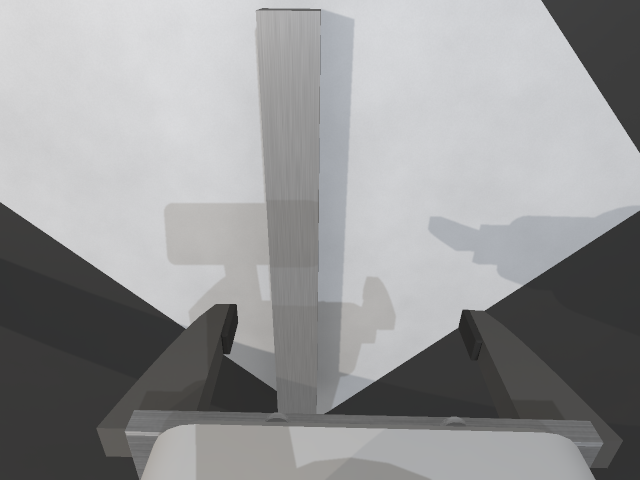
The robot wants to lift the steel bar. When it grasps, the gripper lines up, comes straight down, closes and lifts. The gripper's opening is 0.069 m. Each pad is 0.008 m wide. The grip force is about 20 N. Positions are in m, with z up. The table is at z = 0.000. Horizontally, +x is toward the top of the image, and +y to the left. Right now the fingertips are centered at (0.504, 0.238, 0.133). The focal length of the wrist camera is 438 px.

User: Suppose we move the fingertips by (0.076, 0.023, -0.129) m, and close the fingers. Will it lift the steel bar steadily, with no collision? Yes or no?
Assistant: No
